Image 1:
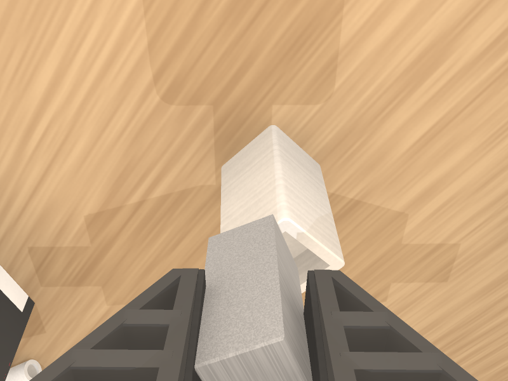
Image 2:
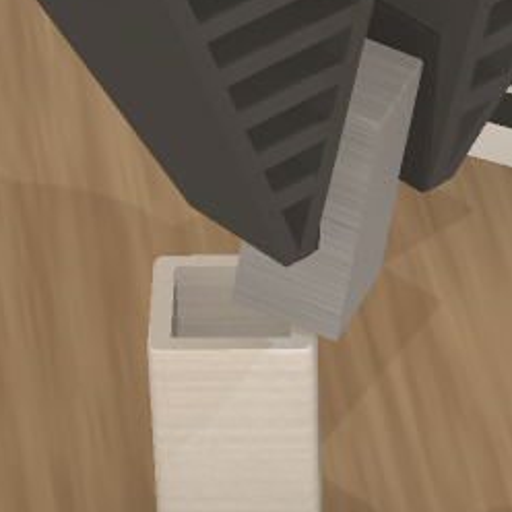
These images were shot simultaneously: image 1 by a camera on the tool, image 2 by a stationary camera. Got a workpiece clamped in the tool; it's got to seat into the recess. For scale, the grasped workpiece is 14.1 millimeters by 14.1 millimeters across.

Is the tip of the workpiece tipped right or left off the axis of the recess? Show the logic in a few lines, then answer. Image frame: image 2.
Tip at [305, 288]
10 mm back along its center line: [317, 229]
If it were straight, that would be at [303, 222]
The difference has a component of 12.9 px right
At about 8.2 px/mm, that's 12.9 / 8.2 = 1.6 mm
Its rear end leans asin(1.6 / 10) = 9° that way, so its tip points left
=> left

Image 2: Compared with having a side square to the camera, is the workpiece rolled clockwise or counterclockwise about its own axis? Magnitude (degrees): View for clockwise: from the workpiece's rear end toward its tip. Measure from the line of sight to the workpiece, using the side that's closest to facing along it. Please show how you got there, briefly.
Across its tip, its midline runs from [253, 268] to [357, 309]
Square to the camera, that would run from [249, 277] to [361, 299]
So it's rolled about 15° clockwise
=> clockwise, 15°

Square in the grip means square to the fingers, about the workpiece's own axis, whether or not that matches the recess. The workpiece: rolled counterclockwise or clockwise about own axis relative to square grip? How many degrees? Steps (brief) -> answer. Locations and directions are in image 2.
Across its tip, its midline runs from [253, 268] to [357, 309]
Square in the fingers, that would run from [266, 256] to [344, 321]
So it's rolled about 23° counterclockwise
=> counterclockwise, 23°

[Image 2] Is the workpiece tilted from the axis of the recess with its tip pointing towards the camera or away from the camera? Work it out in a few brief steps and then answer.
If it were straight, the workpiece would be seen about 54° from end-on
It's seen about 47° from end-on
Its rear end leans 54 - 47 = 7° towards the camera, so its tip points away from the camera
=> away

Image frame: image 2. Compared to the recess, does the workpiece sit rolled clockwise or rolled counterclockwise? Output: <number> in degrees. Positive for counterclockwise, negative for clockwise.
-22

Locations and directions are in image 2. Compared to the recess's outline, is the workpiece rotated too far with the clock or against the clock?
with
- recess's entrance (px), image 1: [282, 266]
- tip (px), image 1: [253, 252]
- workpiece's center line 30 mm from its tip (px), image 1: [256, 359]
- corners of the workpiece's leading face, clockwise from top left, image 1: [208, 236], [272, 213], [297, 266], [236, 288]
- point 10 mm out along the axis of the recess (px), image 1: [287, 302]
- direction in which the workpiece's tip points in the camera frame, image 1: [-0.01, -0.44, 0.90]
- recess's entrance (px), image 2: [232, 301]
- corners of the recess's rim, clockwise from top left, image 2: [175, 266], [293, 265], [291, 337], [170, 338]
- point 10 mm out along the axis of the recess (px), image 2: [229, 235]
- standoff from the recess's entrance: 1.8 mm
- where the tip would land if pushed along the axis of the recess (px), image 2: [305, 300]
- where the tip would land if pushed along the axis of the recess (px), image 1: [253, 246]

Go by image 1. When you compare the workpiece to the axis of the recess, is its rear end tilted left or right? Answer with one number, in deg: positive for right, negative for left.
-1

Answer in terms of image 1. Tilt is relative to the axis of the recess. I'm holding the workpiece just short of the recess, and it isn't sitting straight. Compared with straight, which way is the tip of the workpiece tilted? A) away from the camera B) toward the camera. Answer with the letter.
A

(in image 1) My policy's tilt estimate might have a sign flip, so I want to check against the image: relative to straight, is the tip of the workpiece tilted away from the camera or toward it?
The tip is tilted away from the camera.
